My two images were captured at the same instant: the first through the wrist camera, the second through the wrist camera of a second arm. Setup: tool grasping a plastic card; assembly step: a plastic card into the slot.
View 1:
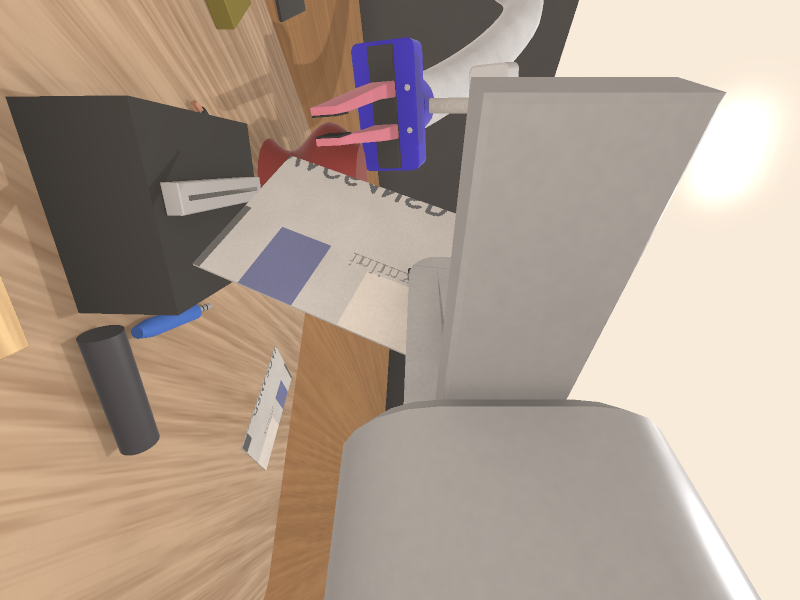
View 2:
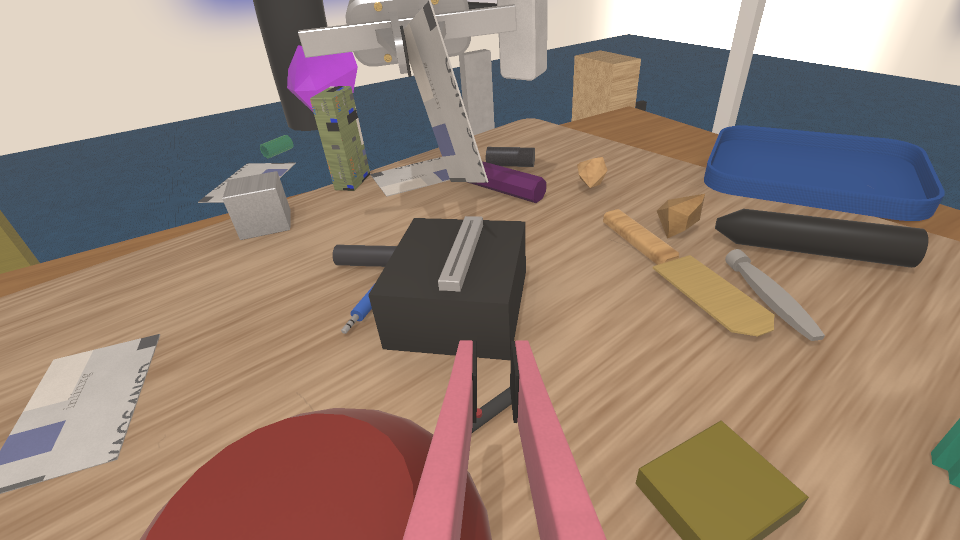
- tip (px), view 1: (246, 204)
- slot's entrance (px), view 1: (228, 192)
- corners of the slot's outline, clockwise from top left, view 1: (189, 195), (256, 186), (257, 190), (190, 200)
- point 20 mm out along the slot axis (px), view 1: (276, 192)
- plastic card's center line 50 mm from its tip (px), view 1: (383, 256)
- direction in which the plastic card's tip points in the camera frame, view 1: [-0.92, -0.37, 0.15]
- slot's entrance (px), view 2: (462, 245)
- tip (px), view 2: (467, 182)
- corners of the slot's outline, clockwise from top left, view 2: (470, 220), (473, 220), (452, 275), (449, 275)
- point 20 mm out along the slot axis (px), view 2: (458, 212)
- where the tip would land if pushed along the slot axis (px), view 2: (471, 216)
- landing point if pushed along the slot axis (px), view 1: (182, 204)
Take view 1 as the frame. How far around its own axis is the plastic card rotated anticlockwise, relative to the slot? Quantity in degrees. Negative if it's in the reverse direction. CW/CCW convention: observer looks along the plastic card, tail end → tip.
38.2
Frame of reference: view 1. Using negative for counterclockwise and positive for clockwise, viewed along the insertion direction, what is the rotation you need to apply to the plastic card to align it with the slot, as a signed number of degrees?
+38.2°
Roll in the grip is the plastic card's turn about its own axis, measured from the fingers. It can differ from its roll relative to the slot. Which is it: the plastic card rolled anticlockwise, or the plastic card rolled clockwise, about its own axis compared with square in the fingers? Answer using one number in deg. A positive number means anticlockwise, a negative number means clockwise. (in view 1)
16.6
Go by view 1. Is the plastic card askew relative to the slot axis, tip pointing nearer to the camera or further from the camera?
further
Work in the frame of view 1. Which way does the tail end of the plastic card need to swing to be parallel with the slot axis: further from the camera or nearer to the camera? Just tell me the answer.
further
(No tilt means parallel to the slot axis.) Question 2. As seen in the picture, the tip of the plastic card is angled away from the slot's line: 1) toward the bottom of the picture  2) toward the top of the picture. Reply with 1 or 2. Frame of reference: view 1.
2
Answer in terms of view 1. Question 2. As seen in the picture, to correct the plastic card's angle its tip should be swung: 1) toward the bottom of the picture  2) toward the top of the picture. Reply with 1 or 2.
1
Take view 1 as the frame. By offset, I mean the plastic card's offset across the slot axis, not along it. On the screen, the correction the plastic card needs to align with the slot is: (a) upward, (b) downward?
(a) upward
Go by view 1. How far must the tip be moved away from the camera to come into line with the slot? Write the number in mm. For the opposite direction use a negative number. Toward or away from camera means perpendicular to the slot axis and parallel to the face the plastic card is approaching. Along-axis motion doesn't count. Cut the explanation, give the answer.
31.0
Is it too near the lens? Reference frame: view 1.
Yes
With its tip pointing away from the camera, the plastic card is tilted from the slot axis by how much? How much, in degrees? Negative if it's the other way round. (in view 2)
-16.9
